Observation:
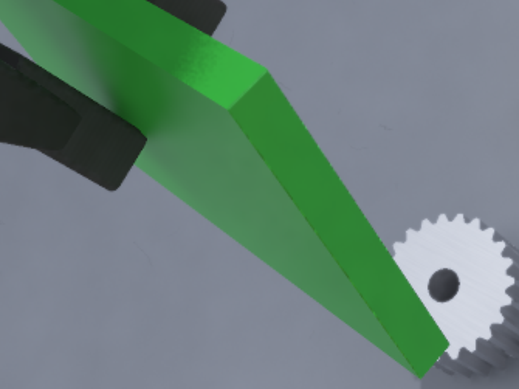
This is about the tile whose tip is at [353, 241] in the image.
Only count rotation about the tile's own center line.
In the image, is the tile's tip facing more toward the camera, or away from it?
Toward

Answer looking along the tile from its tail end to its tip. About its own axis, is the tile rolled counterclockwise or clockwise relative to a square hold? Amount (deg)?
15° counterclockwise

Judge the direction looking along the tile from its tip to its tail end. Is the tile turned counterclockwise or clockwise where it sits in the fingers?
Clockwise

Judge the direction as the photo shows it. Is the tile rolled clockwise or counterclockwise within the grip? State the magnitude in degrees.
15° clockwise

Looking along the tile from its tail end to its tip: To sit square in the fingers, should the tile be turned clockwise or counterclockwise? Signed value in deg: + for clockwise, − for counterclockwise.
15
